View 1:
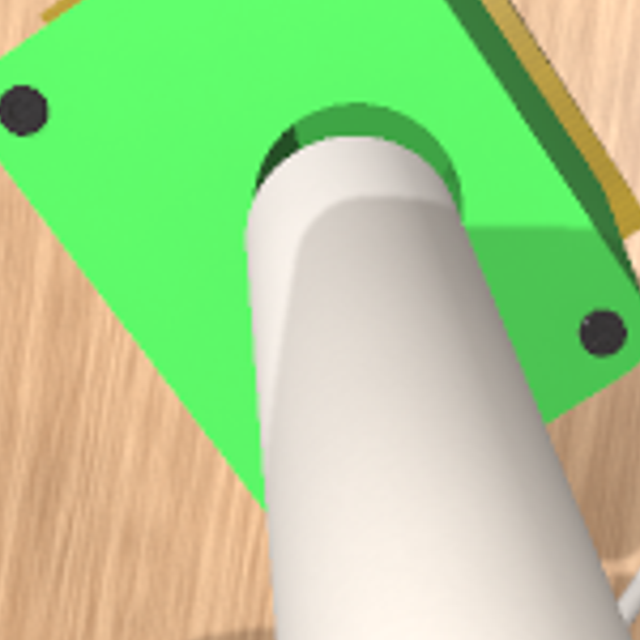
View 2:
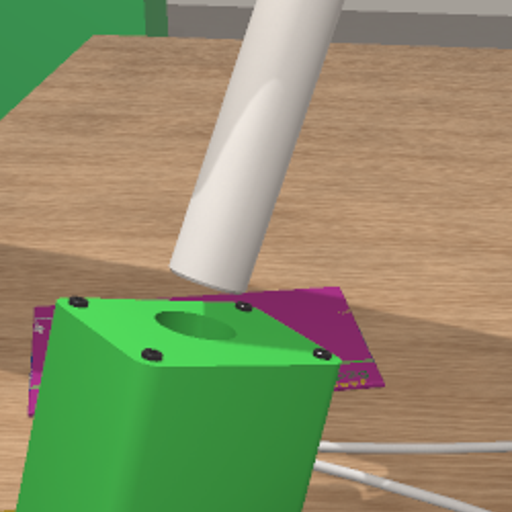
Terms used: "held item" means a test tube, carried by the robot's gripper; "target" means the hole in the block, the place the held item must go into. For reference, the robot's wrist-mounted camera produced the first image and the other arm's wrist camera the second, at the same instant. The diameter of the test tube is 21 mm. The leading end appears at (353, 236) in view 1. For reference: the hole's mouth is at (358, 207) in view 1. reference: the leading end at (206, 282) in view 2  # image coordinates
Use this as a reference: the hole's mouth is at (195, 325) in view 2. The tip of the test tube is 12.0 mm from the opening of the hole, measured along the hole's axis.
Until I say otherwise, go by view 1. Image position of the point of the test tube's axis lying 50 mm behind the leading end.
(405, 459)
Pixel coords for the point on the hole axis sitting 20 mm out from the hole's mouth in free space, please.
(347, 253)
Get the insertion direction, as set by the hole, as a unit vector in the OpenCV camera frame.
[-0.03, -0.31, 0.95]
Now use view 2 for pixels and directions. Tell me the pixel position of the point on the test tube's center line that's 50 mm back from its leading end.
(267, 98)
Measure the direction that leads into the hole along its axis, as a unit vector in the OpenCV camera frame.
[-0.25, 0.93, 0.26]
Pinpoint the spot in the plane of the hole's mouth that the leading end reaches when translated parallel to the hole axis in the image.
(196, 325)
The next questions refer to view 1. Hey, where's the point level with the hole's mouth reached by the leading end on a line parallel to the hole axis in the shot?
(359, 209)
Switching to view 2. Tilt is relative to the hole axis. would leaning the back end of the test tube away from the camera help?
no
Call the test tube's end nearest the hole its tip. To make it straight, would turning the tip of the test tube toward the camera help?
No
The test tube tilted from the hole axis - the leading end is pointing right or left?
Left
